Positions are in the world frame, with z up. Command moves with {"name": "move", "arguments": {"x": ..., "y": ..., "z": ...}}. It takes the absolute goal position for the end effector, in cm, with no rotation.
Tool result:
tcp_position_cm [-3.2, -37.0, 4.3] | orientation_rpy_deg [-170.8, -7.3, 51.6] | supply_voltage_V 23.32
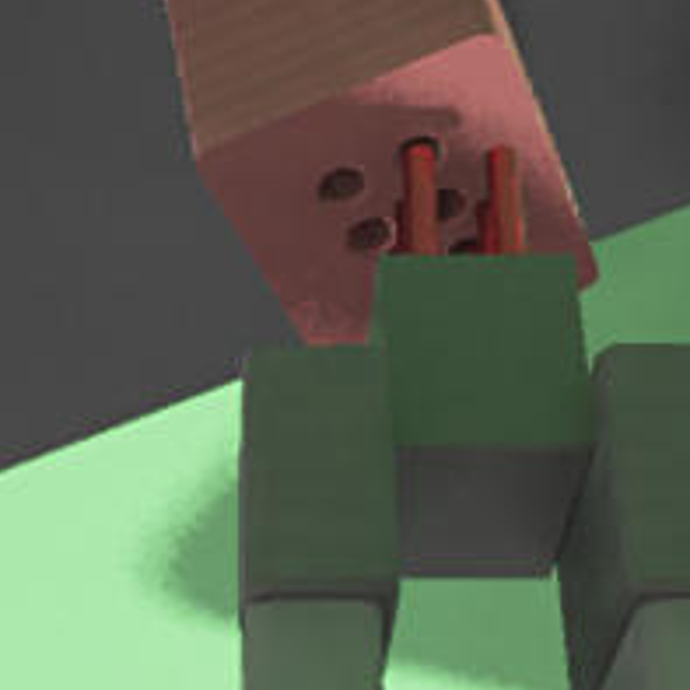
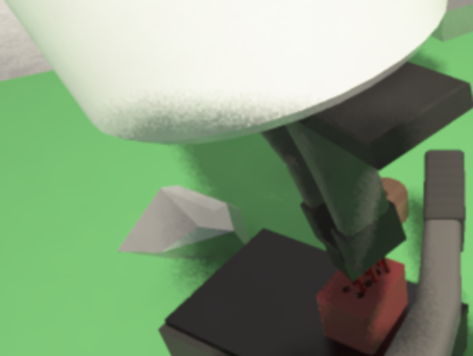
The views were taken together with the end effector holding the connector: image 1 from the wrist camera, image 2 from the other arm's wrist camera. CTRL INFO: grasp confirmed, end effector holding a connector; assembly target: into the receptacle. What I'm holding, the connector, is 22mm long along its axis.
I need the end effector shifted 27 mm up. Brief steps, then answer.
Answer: Now at [-3.2, -37.0, 4.3]
Move by [0.0, 0.0, 2.7]
x: -3.2 + 0.0 = -3.2
y: -37.0 + 0.0 = -37.0
z: 4.3 + 2.7 = 7.0
Answer: {"name": "move", "arguments": {"x": -3.2, "y": -37.0, "z": 7.0}}
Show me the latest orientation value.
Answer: [-170.8, -7.3, 51.6]
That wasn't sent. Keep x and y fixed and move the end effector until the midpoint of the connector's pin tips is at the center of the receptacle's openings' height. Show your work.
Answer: Now at [-3.2, -37.0, 4.3]
Move by [0.0, 0.0, -0.1]
x: -3.2 + 0.0 = -3.2
y: -37.0 + 0.0 = -37.0
z: 4.3 - 0.1 = 4.2
Answer: {"name": "move", "arguments": {"x": -3.2, "y": -37.0, "z": 4.2}}
